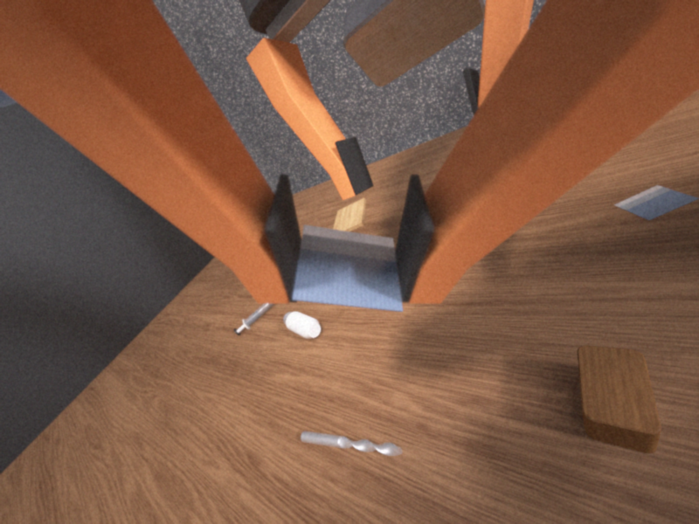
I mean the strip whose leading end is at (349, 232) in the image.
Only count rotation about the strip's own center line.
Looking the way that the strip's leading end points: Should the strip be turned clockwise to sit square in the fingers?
No
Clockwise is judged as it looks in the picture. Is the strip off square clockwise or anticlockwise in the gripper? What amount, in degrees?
12.1° clockwise
